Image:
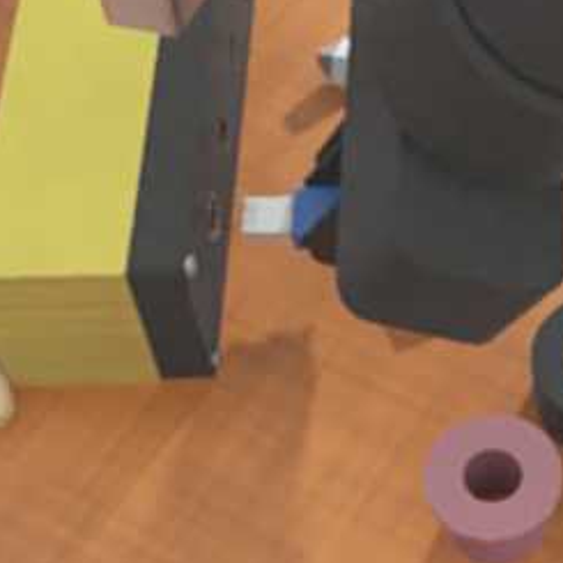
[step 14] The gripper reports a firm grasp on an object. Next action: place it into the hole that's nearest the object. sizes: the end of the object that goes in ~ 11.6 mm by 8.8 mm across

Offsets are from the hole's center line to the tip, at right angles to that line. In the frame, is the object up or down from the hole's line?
It's down from the line in the frame.

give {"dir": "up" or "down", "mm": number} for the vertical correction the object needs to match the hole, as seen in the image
{"dir": "up", "mm": 1.4}
